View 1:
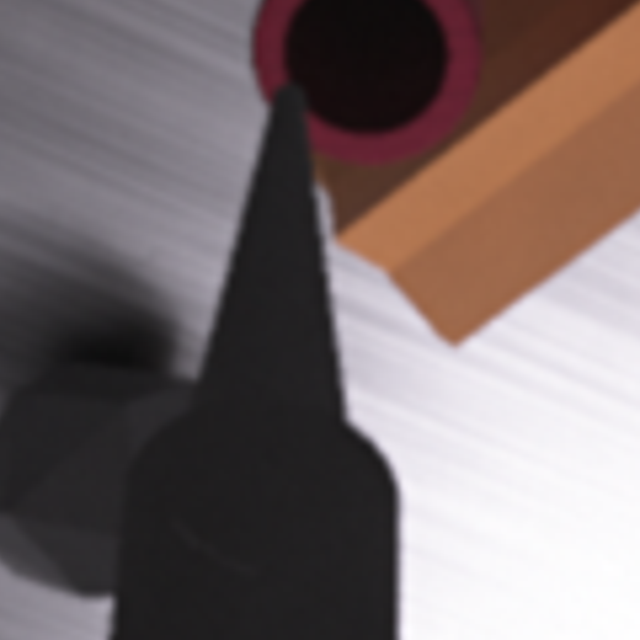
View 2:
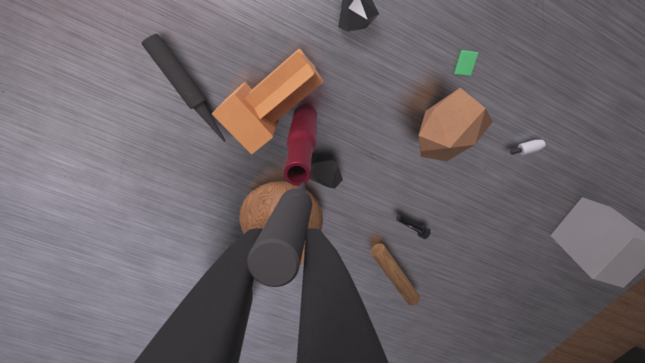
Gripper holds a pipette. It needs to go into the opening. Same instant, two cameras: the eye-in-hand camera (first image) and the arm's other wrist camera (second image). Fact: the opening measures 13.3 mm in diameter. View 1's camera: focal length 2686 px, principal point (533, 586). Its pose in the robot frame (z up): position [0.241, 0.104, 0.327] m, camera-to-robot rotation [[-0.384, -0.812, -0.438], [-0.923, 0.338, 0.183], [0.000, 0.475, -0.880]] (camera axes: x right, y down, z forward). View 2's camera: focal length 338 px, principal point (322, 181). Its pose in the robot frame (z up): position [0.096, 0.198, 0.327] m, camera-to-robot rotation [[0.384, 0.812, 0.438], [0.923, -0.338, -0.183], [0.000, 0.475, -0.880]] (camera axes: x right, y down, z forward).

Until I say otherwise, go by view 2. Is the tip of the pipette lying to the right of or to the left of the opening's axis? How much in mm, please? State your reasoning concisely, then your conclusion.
Tip at (303, 184), opening at (296, 174)
Gap along the axis ≈ 13.1 mm
Pushed straight in, it lands at (304, 175)
Its miss has a component of 7.4 px right
Scale that way ≈ 1.46 px/mm
Offset = 7.4 / 1.46 = 5.1 mm
Answer: Right, 5.1 mm
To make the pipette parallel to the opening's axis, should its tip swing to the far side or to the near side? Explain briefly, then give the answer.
If it were straight, the pipette would be seen about 29° from end-on
It's seen about 14° from end-on
Its tail end leans 29 - 14 = 15° to the near side, so its tip points to the far side
Answer: Near side
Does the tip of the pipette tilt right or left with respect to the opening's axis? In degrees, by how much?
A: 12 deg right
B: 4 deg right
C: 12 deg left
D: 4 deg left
B
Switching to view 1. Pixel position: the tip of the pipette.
(288, 96)
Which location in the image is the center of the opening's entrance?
(365, 55)
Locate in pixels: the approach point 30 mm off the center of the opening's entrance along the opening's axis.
(341, 185)
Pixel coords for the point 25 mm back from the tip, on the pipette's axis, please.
(276, 303)
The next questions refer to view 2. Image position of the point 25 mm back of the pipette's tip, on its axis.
(299, 194)
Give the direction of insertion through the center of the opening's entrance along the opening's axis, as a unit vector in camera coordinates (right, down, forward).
[0.00, -0.47, 0.88]
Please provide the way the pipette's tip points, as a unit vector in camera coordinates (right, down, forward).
[0.03, -0.22, 0.98]
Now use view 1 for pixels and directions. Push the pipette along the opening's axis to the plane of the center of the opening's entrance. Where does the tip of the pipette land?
(301, 44)
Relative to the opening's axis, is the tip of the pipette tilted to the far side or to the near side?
Near side
